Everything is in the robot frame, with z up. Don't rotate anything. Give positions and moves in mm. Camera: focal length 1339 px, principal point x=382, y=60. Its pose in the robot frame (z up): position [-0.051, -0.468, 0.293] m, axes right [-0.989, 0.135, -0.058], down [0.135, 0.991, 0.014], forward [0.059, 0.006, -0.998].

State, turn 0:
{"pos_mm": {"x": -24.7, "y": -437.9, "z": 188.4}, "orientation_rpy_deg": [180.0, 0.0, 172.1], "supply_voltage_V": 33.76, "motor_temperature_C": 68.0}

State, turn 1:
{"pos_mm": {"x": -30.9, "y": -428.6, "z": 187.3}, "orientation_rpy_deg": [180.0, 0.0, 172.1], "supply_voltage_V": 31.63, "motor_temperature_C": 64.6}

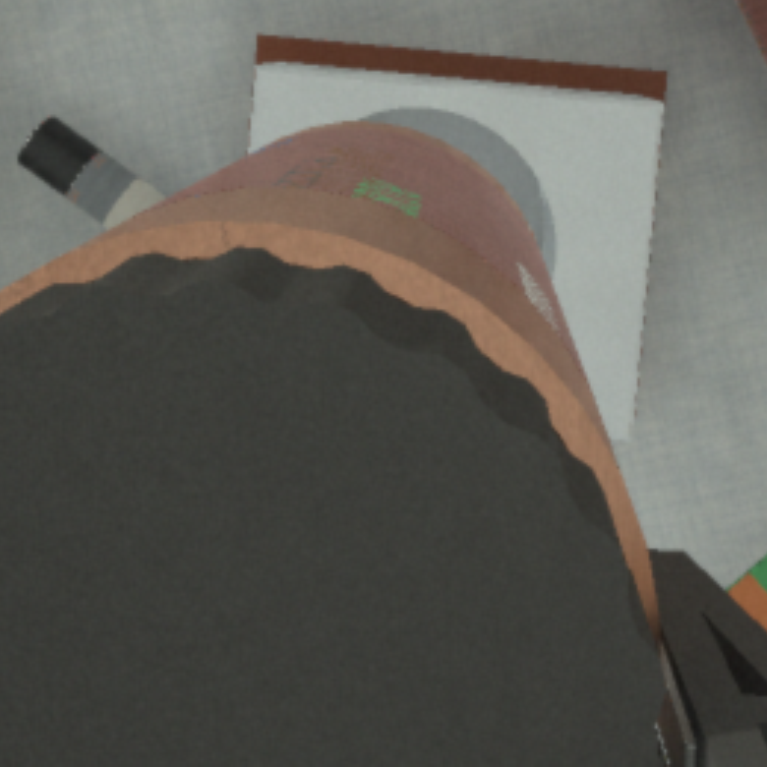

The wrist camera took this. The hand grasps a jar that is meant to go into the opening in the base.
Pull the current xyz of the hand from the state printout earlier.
{"x": -30.9, "y": -428.6, "z": 187.3}

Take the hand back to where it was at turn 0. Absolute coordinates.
{"x": -24.7, "y": -437.9, "z": 188.4}

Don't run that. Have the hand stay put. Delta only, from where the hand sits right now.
{"x": 0.0, "y": 0.0, "z": 0.0}

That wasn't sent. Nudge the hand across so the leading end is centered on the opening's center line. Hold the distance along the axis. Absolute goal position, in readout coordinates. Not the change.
{"x": -35.4, "y": -423.7, "z": 187.3}
